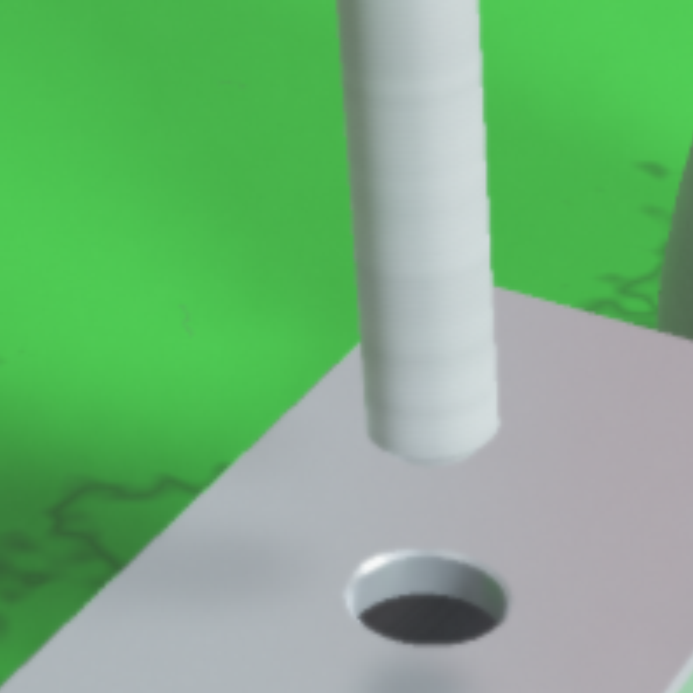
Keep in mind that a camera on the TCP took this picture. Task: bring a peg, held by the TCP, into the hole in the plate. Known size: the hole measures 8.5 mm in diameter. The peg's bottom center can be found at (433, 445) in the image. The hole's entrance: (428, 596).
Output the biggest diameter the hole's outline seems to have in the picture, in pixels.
157

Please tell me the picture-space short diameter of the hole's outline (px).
91

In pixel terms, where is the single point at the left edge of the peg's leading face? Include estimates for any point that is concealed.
(389, 446)

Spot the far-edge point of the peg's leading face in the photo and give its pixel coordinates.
(434, 424)

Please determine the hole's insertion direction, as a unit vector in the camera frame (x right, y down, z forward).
[-0.03, 0.84, 0.54]

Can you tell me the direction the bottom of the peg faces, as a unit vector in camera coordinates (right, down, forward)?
[0.06, 0.88, 0.48]

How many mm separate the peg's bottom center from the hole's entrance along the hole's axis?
8.1 mm

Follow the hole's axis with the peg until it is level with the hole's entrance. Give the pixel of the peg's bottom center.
(427, 568)

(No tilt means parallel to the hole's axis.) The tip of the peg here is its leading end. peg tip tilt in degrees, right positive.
5.3

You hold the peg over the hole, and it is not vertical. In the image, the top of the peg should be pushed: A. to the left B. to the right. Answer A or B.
B

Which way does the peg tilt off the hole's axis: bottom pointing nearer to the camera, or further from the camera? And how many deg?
4.1° nearer

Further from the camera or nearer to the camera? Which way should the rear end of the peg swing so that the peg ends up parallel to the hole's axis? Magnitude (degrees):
4.1° nearer

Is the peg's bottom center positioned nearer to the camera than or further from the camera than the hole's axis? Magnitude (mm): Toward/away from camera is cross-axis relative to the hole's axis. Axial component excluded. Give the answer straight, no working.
2.7 mm further
